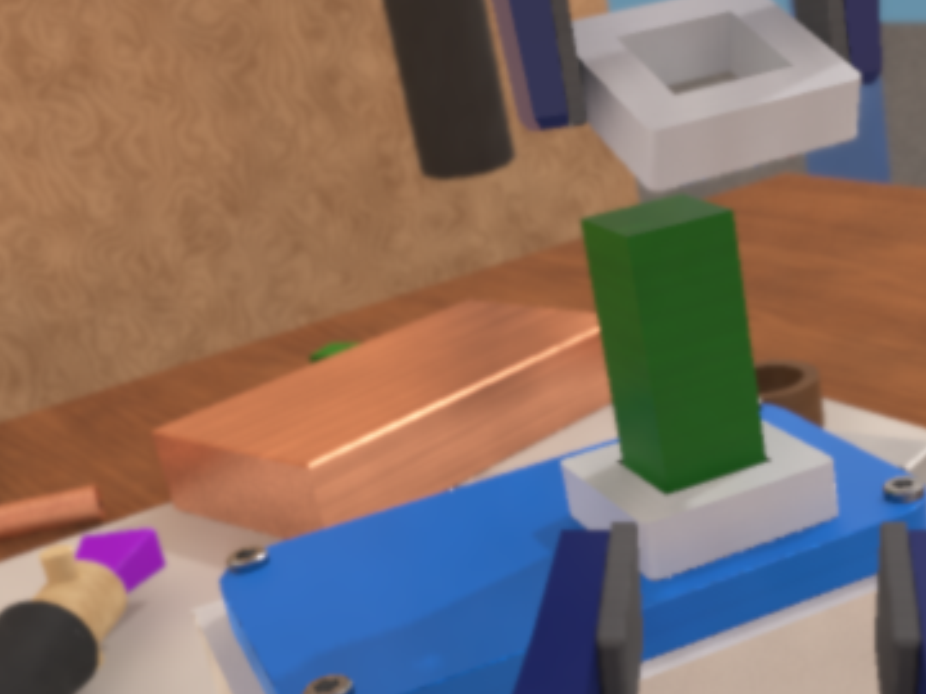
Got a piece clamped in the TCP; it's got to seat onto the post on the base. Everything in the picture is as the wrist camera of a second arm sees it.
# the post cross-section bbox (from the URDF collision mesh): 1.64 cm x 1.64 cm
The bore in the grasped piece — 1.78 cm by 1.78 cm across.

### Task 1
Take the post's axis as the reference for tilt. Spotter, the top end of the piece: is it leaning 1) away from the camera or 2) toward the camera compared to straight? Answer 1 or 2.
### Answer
2
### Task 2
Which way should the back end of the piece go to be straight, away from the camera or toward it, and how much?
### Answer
Away from the camera, 20 degrees.
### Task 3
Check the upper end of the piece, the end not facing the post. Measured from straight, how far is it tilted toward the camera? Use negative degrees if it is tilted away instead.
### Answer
20°
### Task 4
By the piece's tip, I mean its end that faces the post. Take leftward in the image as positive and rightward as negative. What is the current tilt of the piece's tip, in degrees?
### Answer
7°
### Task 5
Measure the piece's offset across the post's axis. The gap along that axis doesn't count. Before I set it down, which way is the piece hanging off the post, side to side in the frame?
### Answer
Right
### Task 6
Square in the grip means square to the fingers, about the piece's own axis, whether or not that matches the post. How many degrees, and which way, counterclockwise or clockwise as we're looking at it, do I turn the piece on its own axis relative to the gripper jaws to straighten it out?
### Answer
11 degrees clockwise
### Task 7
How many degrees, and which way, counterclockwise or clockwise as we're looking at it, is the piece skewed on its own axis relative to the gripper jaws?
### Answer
11 degrees counterclockwise
